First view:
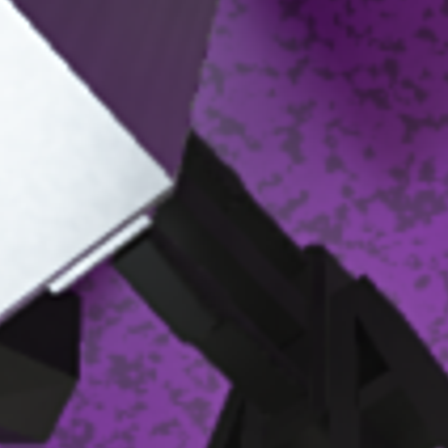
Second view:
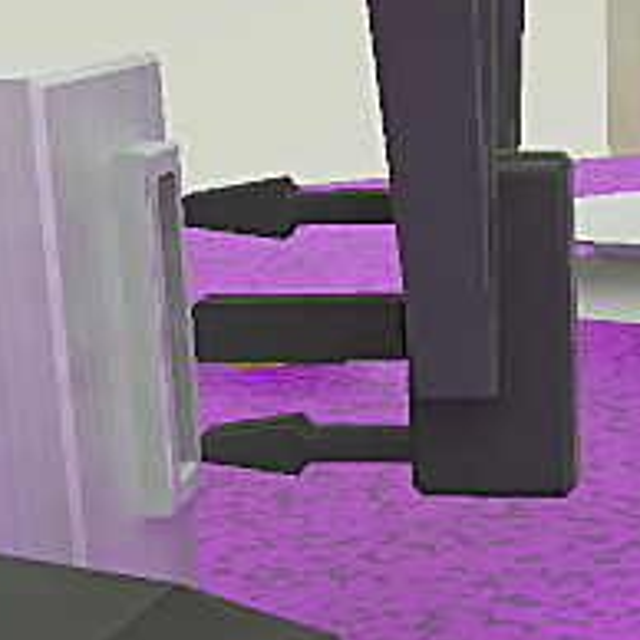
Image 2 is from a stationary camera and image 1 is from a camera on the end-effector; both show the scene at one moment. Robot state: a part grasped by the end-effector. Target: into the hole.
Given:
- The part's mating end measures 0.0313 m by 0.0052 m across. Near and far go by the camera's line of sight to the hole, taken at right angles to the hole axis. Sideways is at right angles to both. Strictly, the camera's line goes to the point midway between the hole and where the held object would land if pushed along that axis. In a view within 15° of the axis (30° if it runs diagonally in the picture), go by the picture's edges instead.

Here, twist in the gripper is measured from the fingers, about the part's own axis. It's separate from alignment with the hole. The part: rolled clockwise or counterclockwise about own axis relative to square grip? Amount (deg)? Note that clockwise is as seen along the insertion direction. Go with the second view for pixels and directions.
0°

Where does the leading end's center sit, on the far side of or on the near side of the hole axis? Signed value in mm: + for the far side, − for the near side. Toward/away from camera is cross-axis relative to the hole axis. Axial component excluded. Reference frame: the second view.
0.0
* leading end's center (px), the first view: [148, 184]
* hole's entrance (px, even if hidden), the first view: [133, 168]
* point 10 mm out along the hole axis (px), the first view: [198, 236]
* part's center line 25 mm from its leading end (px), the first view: [304, 344]
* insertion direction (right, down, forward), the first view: [-0.61, -0.74, -0.28]
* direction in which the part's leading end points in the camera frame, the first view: [-0.61, -0.74, -0.28]
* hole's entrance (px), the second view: [177, 328]
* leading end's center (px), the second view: [198, 328]
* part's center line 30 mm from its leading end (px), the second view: [481, 326]
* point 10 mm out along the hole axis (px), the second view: [270, 327]
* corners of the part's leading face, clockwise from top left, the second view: [181, 197], [195, 190], [215, 451], [201, 463]
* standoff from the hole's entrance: 2.3 mm
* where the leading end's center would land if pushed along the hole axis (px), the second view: [177, 328]
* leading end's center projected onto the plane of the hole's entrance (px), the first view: [133, 168]
